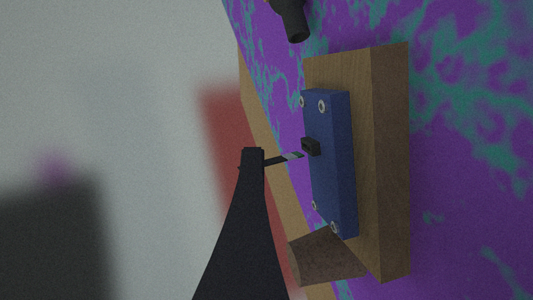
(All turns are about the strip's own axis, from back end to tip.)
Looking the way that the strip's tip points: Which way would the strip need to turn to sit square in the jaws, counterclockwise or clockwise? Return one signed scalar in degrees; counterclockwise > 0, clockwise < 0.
-29
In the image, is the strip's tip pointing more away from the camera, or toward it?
away
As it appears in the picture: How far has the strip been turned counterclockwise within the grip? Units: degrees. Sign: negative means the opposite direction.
29
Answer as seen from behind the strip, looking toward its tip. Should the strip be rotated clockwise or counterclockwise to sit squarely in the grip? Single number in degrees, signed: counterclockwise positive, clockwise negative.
-29
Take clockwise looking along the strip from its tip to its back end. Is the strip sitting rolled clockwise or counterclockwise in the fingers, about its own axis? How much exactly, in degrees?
clockwise, 29 deg
